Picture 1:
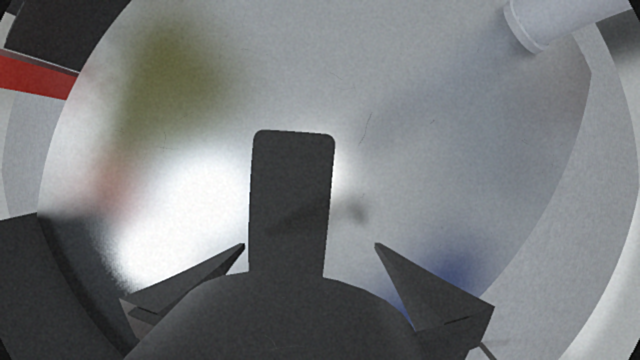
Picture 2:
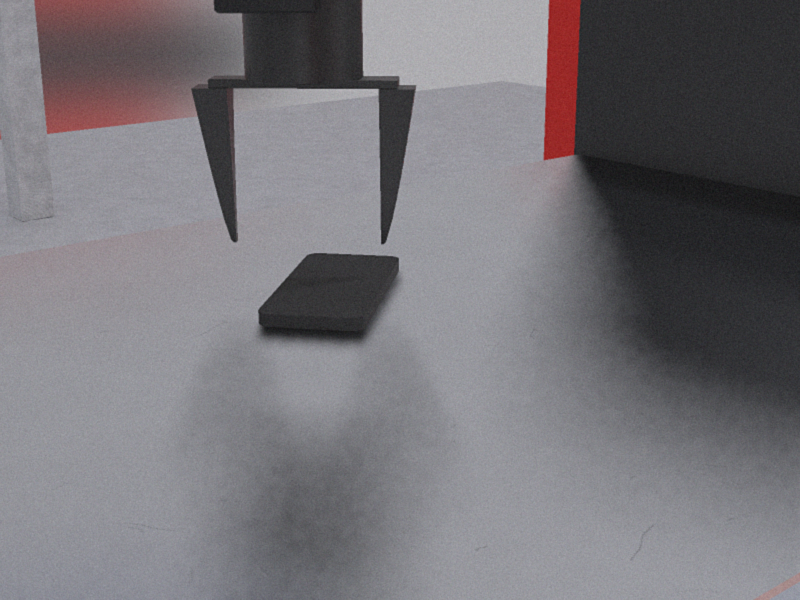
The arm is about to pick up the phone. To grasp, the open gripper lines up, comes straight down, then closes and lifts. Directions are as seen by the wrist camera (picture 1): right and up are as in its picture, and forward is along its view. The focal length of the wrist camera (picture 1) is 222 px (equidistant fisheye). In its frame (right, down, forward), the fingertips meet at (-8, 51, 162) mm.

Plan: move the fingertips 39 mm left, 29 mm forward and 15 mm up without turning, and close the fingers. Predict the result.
A finger hits the phone on the way in.
